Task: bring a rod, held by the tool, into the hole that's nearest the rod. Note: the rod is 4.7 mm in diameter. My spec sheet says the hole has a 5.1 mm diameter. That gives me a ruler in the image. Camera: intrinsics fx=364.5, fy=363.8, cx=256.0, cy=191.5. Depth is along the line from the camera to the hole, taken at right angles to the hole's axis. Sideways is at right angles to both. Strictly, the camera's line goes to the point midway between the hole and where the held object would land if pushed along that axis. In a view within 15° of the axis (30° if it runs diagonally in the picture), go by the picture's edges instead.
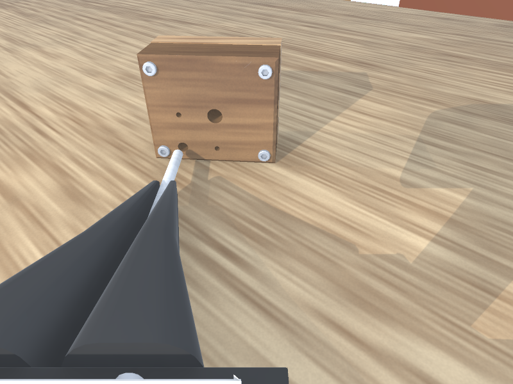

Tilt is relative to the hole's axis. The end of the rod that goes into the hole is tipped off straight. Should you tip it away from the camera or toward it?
toward

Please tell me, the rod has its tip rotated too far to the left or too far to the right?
Too far to the left.
